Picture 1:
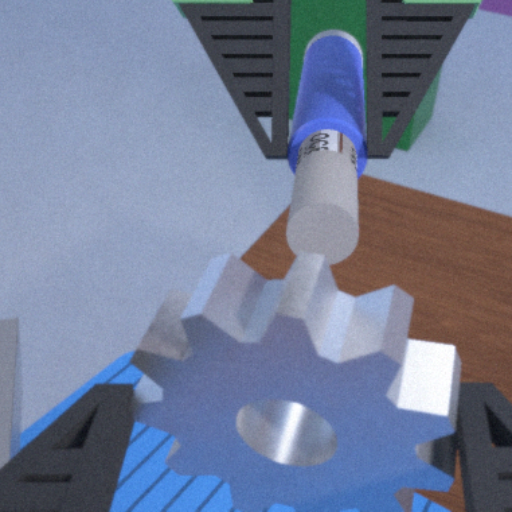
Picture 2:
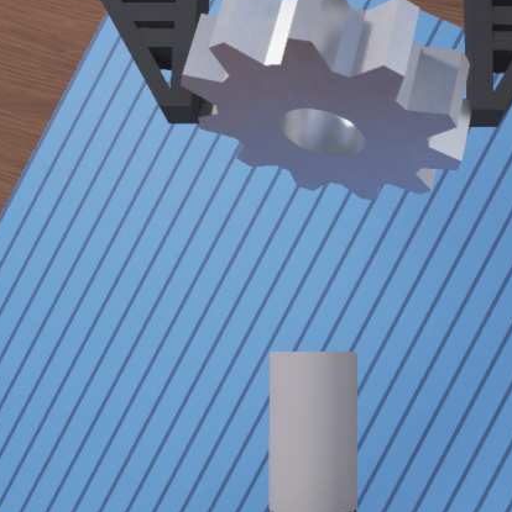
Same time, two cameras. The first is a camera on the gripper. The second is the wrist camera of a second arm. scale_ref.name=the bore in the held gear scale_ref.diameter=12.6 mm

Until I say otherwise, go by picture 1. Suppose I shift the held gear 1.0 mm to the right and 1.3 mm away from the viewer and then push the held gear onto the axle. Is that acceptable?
No. That move goes the wrong way. Swing the held gear's rear end 11.1° to the right and 11.4° toward the viewer, pivoting on its leading end. Shift the held gear 1.0 mm to the right and 1.3 mm toward the viewer. Then slide it straight on.
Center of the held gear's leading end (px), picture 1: [306, 368]
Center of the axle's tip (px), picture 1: [322, 234]
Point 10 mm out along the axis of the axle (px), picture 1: [320, 267]
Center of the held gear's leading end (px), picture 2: [322, 134]
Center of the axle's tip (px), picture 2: [313, 352]
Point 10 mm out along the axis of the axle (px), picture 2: [314, 282]
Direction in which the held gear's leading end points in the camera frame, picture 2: [-0.21, 0.95, -0.22]
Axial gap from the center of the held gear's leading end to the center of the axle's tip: 31.9 mm
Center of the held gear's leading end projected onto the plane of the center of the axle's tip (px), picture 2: [321, 352]
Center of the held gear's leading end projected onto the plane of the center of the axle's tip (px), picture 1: [316, 240]

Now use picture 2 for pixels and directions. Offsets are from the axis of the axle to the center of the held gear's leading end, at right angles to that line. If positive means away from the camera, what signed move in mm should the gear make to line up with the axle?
-1.1 mm

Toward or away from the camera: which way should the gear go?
Toward the camera
